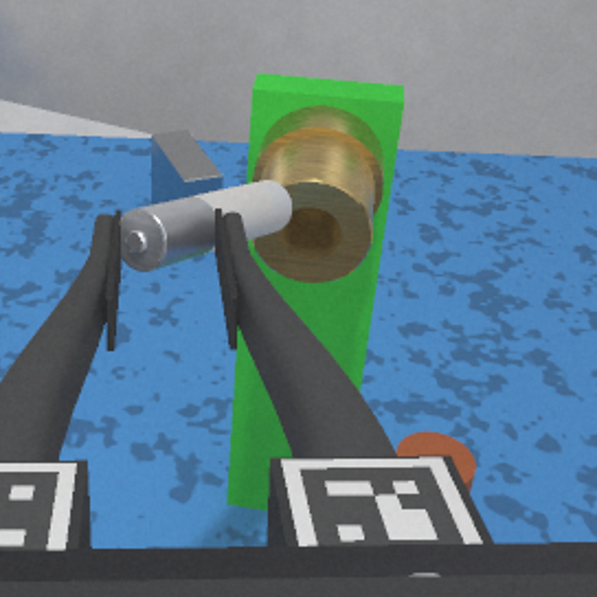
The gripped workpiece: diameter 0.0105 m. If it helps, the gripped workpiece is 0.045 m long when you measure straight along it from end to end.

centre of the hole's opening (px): (310, 233)
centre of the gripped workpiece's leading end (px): (269, 206)
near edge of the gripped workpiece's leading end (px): (276, 182)
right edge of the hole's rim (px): (341, 239)
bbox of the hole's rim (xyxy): [280, 207, 341, 259]
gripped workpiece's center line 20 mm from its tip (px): (216, 220)
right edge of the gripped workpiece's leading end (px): (291, 212)
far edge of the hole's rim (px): (305, 259)
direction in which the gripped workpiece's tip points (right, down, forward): [0.57, -0.15, 0.81]
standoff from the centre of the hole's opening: 4.7 mm
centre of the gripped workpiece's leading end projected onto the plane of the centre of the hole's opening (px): (272, 194)
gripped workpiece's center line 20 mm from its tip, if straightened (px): (257, 259)
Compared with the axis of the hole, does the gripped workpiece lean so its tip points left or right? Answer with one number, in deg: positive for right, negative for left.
+25.4
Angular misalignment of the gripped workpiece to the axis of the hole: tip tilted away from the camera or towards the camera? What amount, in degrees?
16.8° away
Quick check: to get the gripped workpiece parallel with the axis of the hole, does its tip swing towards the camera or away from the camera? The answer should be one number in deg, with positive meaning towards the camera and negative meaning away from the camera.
+16.8
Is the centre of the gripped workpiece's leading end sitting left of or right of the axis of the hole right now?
left
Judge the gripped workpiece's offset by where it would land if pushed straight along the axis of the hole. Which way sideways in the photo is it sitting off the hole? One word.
left
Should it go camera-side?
No.
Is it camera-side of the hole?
Yes.
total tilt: 30.1°
